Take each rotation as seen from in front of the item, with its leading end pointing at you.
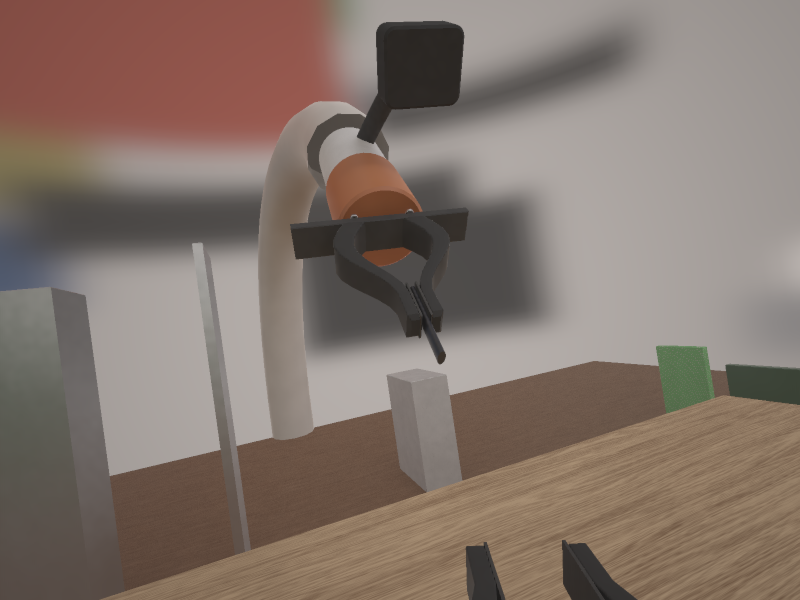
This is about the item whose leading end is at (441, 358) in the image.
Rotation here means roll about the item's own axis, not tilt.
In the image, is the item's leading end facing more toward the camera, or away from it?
toward
